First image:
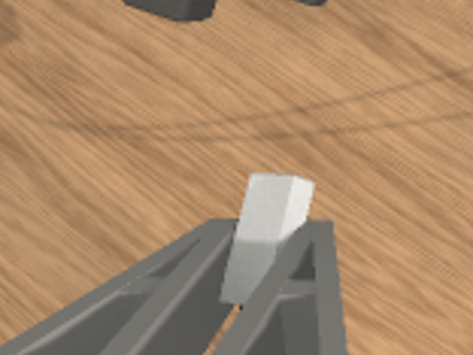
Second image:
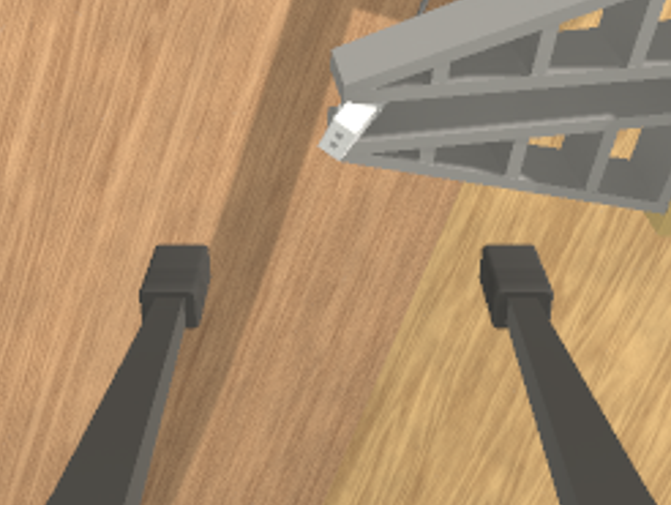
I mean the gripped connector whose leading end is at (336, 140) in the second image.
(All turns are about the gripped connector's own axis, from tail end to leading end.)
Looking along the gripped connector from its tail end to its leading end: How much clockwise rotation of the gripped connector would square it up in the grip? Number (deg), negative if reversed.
19.8
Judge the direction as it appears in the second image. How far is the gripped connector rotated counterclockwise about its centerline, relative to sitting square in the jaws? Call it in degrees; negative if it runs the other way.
-19.8
